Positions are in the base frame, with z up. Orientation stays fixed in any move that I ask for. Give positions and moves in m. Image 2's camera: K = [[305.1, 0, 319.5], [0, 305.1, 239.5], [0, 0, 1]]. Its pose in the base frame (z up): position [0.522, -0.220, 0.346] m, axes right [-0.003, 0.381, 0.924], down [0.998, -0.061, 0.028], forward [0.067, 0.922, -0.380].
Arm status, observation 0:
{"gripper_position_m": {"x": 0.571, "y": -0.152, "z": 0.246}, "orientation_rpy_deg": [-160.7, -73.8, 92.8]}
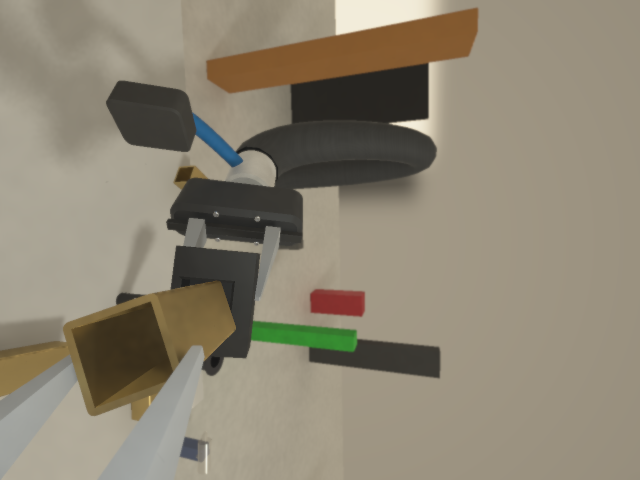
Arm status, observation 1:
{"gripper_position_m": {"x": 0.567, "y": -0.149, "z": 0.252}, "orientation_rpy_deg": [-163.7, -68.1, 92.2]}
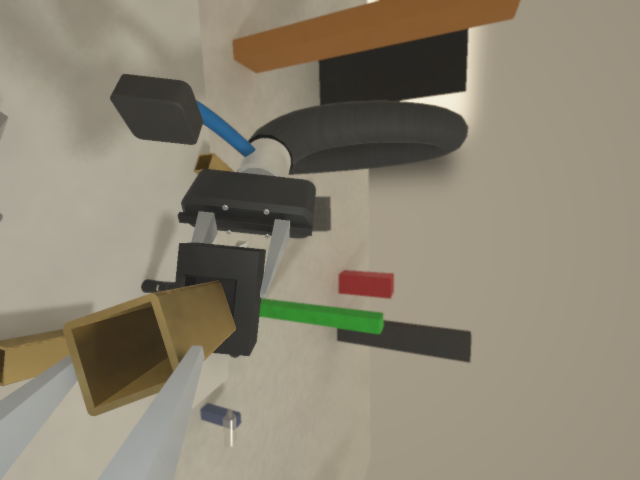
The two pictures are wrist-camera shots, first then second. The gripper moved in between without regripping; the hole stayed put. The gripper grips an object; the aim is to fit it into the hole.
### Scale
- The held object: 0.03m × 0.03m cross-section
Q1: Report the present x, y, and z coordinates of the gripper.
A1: {"x": 0.567, "y": -0.149, "z": 0.252}
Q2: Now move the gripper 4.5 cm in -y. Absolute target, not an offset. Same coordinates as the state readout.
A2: {"x": 0.567, "y": -0.194, "z": 0.252}
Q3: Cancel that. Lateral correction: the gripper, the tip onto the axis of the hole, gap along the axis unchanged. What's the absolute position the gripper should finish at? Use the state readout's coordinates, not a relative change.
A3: {"x": 0.566, "y": -0.151, "z": 0.248}
